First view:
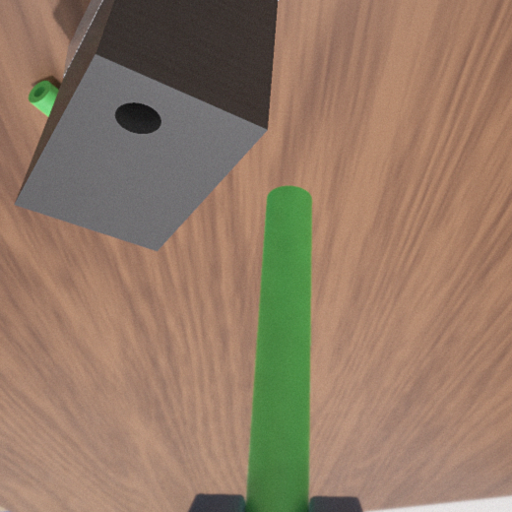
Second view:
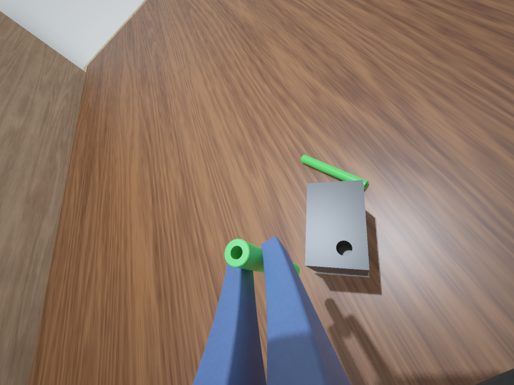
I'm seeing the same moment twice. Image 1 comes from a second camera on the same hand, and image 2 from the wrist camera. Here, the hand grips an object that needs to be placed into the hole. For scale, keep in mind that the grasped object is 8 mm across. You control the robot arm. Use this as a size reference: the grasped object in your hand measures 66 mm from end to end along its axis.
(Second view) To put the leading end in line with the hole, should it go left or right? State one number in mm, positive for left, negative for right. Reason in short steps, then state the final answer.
Leading end at (292, 270), hole at (344, 248)
Gap along the axis ≈ 18.6 mm
Pushed straight in, it lands at (300, 273)
Its miss has a component of 46.7 px left
Scale that way ≈ 1.74 px/mm
Offset = 46.7 / 1.74 = 26.8 mm
Final answer: -26.8
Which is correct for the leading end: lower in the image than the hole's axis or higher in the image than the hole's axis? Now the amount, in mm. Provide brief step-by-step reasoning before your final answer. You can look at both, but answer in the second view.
Leading end at (292, 270), hole at (344, 248)
Gap along the axis ≈ 18.6 mm
Pushed straight in, it lands at (300, 273)
Its miss has a component of 23.2 px down in the image
Scale that way ≈ 1.77 px/mm
Offset = 23.2 / 1.77 = 13.1 mm
Final answer: lower, 13.1 mm
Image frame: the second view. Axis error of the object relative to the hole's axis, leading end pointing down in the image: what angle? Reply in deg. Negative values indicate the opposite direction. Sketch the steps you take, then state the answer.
Leading end at (292, 270)
50 mm back along its center line: (257, 259)
If it were straight, that would be at (257, 257)
The difference has a component of 1.9 px down in the image
At about 2.97 px/mm, that's 1.9 / 2.97 = 0.6 mm
Its back end leans asin(0.6 / 50) = 1° that way, so its leading end points up in the image
Final answer: -1
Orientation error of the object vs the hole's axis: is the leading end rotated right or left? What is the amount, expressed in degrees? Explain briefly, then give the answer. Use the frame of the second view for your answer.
Leading end at (292, 270)
50 mm back along its center line: (257, 259)
If it were straight, that would be at (257, 257)
The difference has a component of 0.3 px right
At about 2.69 px/mm, that's 0.3 / 2.69 = 0.1 mm
Its back end leans asin(0.1 / 50) = 0° that way
Final answer: 0°
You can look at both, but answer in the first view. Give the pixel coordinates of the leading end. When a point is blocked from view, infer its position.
(289, 199)
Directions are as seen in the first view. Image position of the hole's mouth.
(138, 118)
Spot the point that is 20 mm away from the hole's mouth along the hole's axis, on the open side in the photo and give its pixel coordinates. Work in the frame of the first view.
(116, 203)
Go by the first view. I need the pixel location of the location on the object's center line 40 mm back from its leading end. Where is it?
(279, 442)
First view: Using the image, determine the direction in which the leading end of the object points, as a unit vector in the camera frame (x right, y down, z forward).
[0.01, -0.74, 0.68]
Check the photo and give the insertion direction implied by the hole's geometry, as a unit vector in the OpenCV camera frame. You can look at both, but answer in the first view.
[0.01, -0.75, 0.67]
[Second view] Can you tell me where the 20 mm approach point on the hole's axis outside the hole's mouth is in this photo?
(341, 241)
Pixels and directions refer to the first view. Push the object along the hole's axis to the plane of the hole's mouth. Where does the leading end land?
(292, 121)
